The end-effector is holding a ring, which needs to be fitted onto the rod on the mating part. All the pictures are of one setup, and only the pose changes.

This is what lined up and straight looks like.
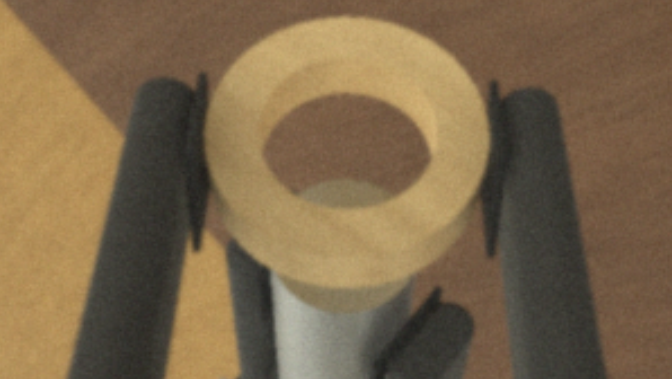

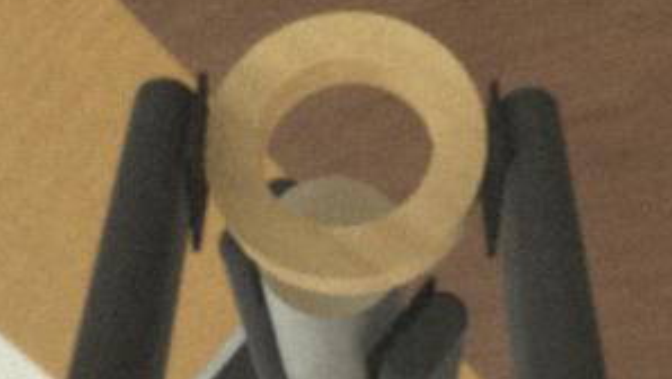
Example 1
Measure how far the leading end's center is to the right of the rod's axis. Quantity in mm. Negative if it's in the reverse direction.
+3
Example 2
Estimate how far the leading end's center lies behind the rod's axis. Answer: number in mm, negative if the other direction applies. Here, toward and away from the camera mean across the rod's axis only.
+3
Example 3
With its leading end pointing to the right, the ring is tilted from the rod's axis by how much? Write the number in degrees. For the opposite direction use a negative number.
+3
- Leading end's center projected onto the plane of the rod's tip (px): (354, 221)

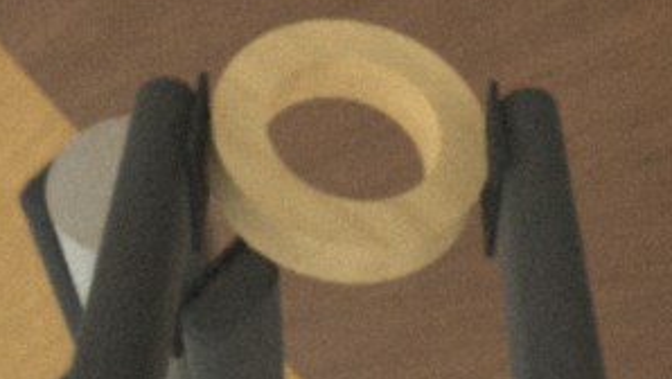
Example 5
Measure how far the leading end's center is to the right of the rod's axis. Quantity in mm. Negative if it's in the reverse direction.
+26
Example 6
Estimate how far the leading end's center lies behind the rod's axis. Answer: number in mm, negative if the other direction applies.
-6
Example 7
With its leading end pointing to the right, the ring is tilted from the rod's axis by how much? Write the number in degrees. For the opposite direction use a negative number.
-11
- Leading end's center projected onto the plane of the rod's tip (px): (340, 200)

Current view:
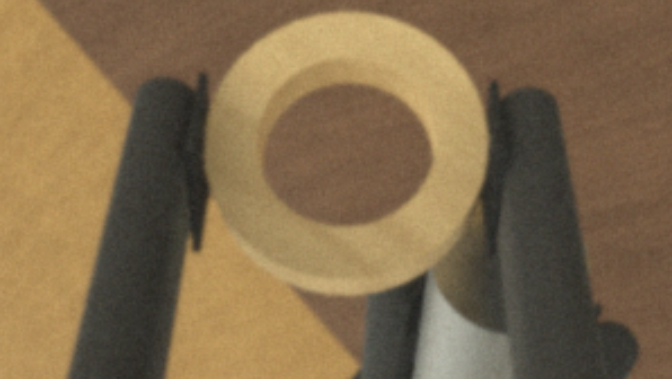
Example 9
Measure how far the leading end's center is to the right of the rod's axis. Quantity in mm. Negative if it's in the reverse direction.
-22
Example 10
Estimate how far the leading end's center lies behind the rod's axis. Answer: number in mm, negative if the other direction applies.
+5
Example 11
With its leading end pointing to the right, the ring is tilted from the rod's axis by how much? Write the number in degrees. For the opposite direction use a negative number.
+1
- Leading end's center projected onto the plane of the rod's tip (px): (347, 199)

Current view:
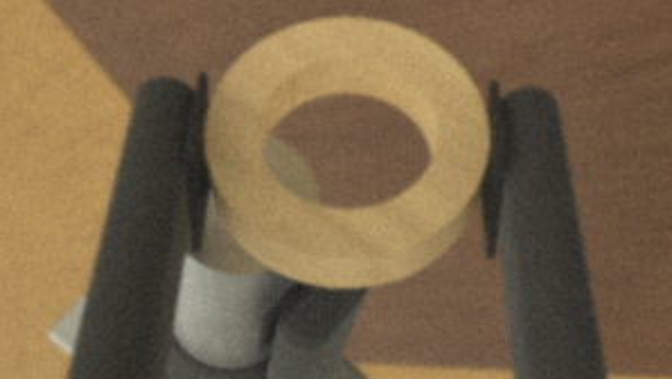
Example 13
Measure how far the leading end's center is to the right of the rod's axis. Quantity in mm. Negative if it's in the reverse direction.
+12
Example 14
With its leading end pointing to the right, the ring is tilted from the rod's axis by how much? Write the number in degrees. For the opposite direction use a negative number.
+6
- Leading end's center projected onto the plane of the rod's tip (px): (334, 209)
